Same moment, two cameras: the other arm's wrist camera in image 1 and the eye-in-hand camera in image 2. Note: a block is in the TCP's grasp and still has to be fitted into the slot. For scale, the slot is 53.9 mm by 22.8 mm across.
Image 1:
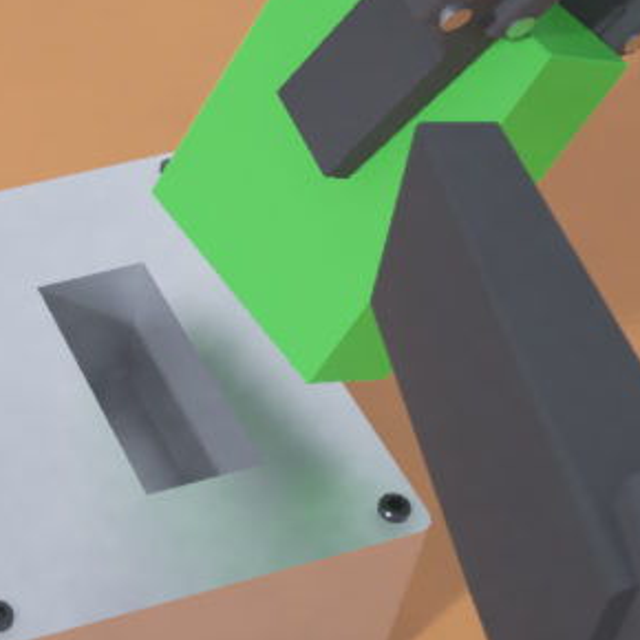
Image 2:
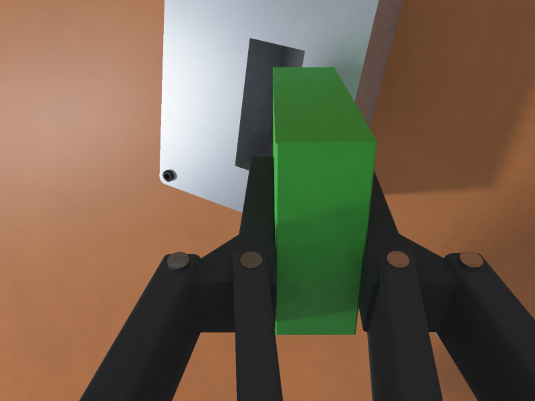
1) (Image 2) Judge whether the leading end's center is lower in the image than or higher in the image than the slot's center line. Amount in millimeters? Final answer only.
3.4 mm lower
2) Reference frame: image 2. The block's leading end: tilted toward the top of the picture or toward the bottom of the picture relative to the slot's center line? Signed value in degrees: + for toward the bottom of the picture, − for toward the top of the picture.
-3
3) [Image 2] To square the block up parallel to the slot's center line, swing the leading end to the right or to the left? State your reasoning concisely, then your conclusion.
Leading end at (301, 140)
50 mm back along its center line: (313, 208)
If it were straight, that would be at (233, 192)
The difference has a component of 73.5 px to the right
At about 3.53 px/mm, that's 73.5 / 3.53 = 20.8 mm
Its back end leans asin(20.8 / 50) = 25° that way, so its leading end points to the left
Final answer: right
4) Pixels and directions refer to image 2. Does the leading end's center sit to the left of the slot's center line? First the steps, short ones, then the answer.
Leading end at (301, 140), slot at (266, 113)
Gap along the axis ≈ 16.6 mm
Pushed straight in, it lands at (316, 128)
Its miss has a component of 50.6 px to the right
Scale that way ≈ 2.38 px/mm
Offset = 50.6 / 2.38 = 21.3 mm
Final answer: no
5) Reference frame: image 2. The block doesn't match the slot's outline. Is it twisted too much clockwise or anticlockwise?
anticlockwise
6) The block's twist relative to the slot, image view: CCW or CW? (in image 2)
CCW
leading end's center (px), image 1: (262, 284)
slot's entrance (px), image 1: (144, 371)
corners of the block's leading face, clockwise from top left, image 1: (152, 195), (224, 197), (380, 379), (306, 383)
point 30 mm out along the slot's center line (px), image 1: (161, 258)
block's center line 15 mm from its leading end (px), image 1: (305, 222)
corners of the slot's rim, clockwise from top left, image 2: (249, 37), (305, 50), (282, 181), (234, 165)
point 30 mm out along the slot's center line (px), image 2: (230, 133)
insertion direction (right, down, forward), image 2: [0.42, -0.39, 0.82]
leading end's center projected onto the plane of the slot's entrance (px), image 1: (250, 345)
